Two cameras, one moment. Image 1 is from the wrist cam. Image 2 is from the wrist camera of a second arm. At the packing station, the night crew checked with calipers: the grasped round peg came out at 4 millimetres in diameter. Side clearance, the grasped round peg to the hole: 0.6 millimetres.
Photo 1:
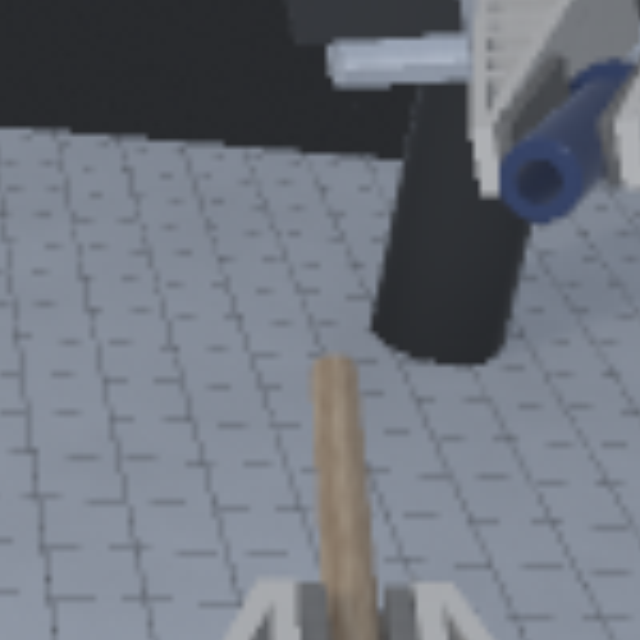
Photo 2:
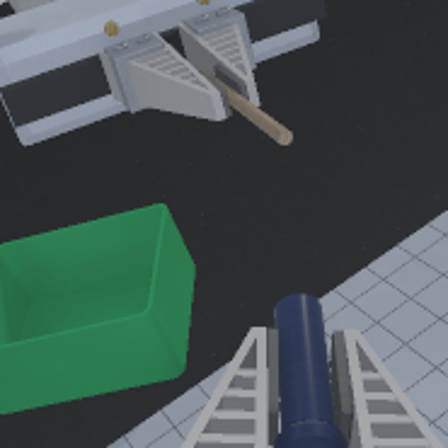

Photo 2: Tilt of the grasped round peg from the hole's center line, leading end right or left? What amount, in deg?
22° right
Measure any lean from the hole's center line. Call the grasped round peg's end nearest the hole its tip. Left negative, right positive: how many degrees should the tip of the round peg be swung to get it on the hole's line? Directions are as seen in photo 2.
-22°
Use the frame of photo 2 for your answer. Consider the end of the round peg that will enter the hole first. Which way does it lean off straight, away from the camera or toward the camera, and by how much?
Toward the camera, 11°
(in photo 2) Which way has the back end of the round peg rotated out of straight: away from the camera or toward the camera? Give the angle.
Away from the camera, 11°
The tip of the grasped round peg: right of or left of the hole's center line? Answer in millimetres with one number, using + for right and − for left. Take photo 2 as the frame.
+0.8
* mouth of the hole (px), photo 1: [538, 182]
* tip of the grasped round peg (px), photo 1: [334, 374]
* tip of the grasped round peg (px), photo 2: [285, 137]
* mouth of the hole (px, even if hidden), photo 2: [297, 309]
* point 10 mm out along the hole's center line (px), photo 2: [294, 275]
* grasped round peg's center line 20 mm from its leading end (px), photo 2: [255, 115]
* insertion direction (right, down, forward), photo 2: [0.03, 0.68, -0.73]
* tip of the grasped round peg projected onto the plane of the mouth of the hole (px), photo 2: [302, 311]
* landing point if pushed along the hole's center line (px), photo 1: [531, 186]
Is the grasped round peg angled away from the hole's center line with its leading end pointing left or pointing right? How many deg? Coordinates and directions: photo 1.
22° left
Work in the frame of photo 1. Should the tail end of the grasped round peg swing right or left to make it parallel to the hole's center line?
left
